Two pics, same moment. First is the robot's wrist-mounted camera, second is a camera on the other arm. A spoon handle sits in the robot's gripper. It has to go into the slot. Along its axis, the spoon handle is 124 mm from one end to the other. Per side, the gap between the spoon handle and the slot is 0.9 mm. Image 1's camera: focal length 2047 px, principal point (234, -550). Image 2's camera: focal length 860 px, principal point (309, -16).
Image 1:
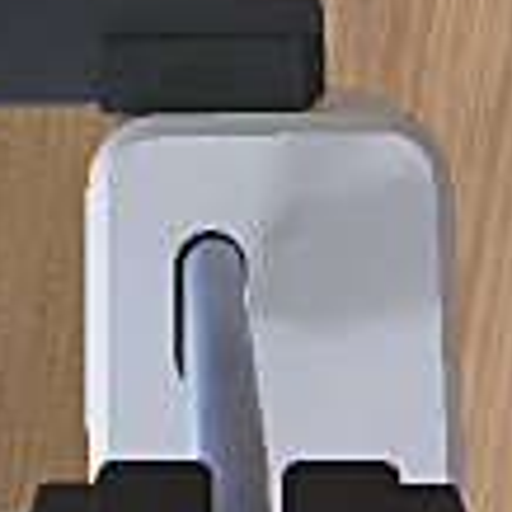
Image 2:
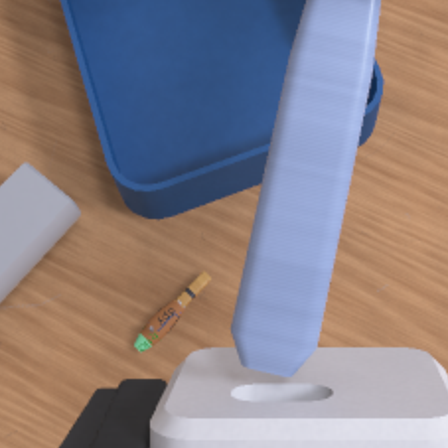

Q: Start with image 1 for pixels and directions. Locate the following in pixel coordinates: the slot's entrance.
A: (211, 312)
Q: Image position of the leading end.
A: (212, 292)
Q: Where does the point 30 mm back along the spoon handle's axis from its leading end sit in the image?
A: (226, 445)
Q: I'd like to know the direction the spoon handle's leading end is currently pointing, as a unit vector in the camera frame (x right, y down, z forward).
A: [-0.04, 0.04, 1.00]
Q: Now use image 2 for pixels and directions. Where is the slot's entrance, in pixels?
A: (282, 392)
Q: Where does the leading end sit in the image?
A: (266, 369)
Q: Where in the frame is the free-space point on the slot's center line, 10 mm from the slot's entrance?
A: (282, 314)
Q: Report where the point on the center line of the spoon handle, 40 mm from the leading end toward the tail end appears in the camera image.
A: (328, 75)
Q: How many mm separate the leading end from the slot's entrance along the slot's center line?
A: 3 mm
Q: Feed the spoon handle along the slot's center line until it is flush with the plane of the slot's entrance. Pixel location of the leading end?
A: (266, 392)
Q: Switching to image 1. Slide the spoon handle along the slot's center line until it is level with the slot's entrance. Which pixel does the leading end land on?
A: (212, 287)
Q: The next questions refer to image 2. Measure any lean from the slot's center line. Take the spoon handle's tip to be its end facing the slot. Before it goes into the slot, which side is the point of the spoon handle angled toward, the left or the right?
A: It's angled toward the left.
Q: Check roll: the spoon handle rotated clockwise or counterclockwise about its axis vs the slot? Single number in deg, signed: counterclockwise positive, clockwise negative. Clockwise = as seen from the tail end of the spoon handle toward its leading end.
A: -1
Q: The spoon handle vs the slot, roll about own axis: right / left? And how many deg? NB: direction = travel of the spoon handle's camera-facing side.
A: left, 1 degree
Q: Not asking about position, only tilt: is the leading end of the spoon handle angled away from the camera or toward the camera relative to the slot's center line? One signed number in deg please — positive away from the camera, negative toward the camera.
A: -1
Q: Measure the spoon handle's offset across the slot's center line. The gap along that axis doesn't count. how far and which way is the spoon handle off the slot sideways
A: 2 mm left
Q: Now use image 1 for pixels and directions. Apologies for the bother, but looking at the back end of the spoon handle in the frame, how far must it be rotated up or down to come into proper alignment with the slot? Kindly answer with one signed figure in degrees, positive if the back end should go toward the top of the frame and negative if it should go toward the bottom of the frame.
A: +12°
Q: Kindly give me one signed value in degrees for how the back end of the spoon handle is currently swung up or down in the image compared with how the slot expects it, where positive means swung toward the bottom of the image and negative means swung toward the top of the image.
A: +12°
